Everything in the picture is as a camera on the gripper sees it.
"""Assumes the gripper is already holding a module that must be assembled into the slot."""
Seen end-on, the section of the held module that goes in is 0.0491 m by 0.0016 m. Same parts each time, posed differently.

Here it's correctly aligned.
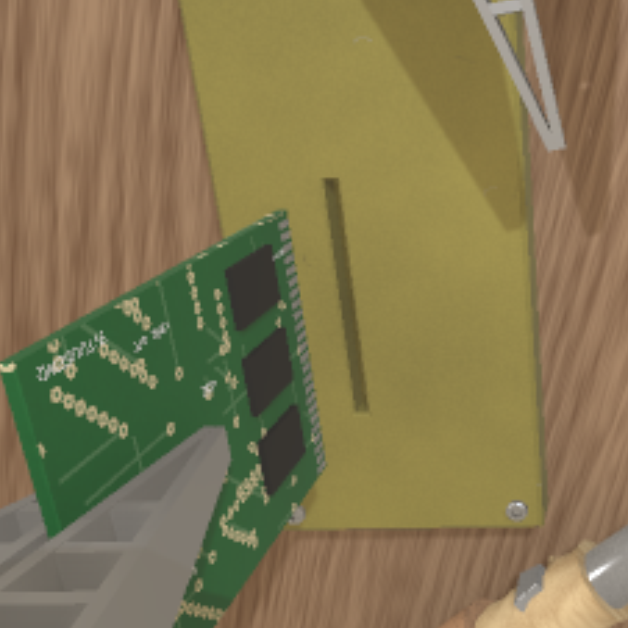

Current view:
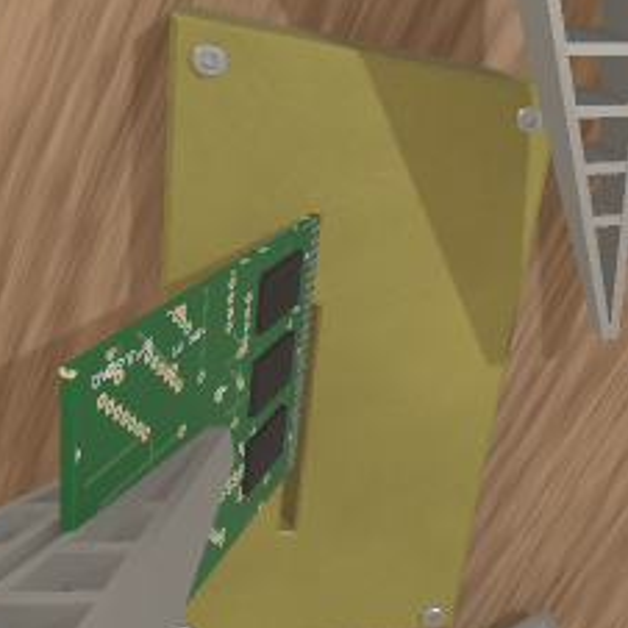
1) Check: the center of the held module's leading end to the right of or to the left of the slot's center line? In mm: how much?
1 mm right
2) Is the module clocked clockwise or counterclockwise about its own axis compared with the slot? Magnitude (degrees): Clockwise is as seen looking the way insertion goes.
0 deg
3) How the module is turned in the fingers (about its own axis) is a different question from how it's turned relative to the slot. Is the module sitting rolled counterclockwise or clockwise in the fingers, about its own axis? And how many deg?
14 deg clockwise
